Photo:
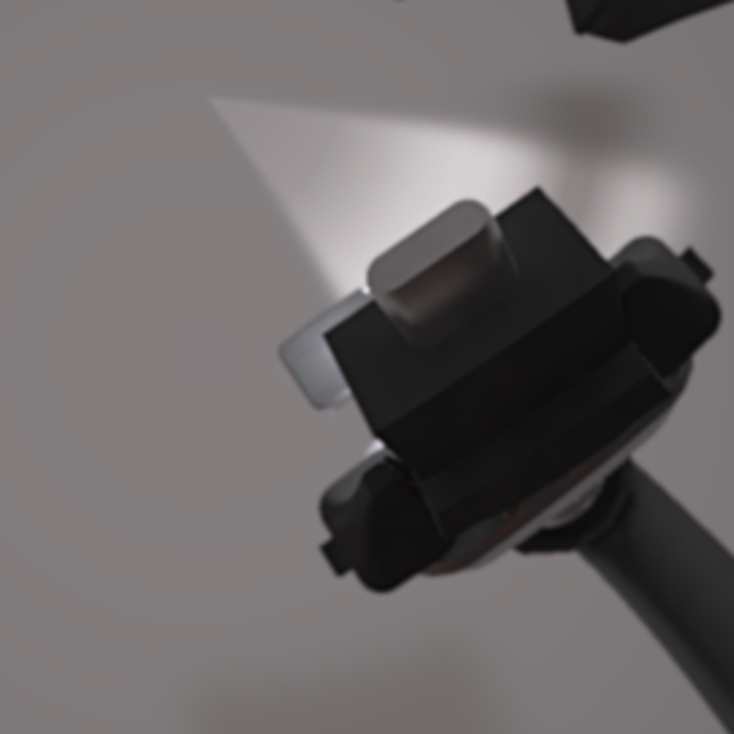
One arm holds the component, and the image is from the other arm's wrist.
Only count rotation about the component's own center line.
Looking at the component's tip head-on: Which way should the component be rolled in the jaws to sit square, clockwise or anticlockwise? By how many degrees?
5° anticlockwise
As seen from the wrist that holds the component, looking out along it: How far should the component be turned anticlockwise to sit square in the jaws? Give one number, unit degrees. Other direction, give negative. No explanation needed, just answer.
-5
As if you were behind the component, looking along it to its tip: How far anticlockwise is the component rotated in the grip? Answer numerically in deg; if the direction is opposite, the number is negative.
5
